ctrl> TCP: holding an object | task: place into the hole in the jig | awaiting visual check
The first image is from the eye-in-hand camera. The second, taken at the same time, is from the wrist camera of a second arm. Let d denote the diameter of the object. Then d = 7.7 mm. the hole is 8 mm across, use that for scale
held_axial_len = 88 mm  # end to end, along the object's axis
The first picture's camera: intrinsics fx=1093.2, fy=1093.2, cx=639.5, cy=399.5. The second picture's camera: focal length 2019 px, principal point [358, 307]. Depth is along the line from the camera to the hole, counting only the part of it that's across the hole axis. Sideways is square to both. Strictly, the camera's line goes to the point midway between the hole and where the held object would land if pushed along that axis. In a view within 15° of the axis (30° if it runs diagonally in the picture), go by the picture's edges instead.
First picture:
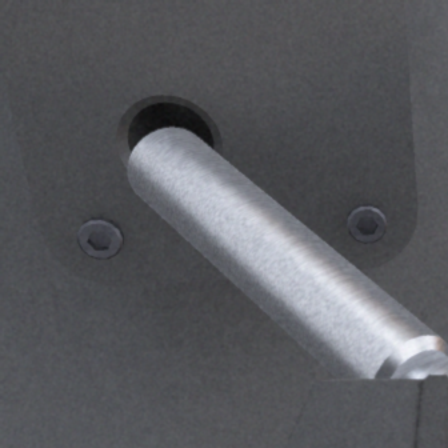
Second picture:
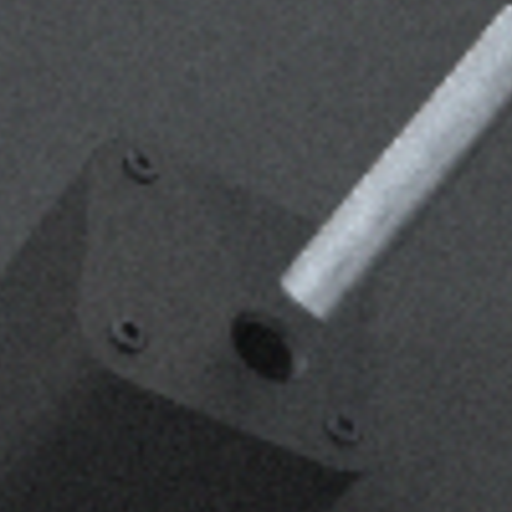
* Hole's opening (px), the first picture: [170, 145]
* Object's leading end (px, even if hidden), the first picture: [164, 162]
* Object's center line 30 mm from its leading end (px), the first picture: [347, 322]
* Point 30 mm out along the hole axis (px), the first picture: [128, 251]
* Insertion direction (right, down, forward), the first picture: [-0.26, -0.47, 0.85]
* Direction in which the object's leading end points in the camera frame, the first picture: [-0.70, -0.53, 0.47]
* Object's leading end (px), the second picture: [300, 310]
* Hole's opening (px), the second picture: [268, 346]
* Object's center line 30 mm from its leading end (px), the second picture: [482, 92]
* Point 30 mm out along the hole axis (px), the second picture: [431, 169]
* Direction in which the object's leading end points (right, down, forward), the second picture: [-0.64, 0.77, 0.02]
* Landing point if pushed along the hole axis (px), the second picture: [268, 345]
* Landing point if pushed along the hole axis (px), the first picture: [171, 144]
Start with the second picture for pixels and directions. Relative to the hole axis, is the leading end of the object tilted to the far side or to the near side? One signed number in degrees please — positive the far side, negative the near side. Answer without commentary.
-34
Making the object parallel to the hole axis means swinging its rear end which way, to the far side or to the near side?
Near side
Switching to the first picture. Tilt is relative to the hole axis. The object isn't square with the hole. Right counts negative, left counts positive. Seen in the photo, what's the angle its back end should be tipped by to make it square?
34°
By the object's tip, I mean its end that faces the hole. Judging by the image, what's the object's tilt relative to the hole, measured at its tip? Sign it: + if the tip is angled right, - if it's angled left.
-34°
